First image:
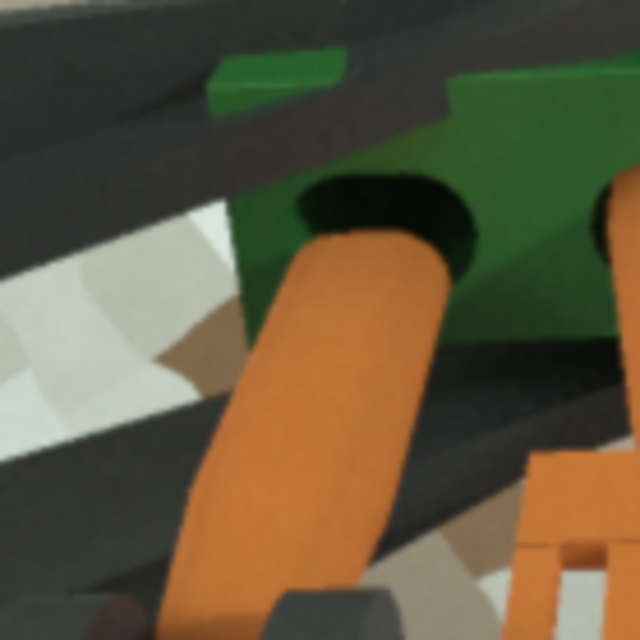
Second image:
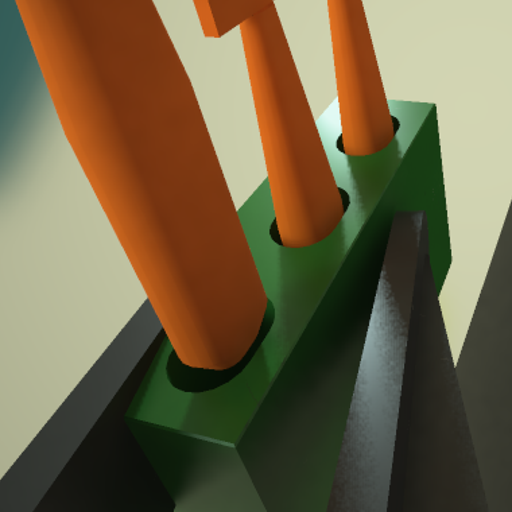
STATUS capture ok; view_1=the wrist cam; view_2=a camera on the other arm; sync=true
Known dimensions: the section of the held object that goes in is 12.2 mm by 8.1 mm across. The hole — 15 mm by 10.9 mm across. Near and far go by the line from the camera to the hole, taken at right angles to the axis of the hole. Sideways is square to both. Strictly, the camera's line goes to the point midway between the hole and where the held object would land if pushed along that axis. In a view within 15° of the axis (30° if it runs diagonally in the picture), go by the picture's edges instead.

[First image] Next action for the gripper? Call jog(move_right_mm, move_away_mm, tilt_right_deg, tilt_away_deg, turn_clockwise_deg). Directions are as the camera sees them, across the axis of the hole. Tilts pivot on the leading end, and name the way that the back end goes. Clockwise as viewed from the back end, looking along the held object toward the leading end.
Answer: jog(-0.2, -2.0, 0, 0, -1)

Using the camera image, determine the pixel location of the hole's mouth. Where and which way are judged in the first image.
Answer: (381, 236)

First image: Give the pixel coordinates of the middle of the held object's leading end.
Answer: (376, 260)

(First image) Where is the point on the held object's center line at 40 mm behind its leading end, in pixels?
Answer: (276, 544)

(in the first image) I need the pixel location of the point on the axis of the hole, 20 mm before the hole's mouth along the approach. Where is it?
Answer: (338, 357)

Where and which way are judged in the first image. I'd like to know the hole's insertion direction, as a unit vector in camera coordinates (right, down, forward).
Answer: [-0.03, -0.41, 0.91]

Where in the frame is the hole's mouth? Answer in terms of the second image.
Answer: (222, 337)

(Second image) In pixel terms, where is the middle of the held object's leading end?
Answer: (232, 343)

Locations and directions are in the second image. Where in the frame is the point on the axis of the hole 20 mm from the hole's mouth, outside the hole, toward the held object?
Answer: (172, 221)

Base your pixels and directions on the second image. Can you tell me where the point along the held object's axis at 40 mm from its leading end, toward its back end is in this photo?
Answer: (113, 61)

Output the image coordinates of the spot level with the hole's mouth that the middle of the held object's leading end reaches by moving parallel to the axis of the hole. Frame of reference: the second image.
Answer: (233, 344)

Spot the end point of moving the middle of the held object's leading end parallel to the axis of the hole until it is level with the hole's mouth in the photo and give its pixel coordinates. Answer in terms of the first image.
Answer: (376, 259)

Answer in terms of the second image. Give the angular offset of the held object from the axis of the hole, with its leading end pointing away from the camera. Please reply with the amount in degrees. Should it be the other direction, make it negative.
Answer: 0
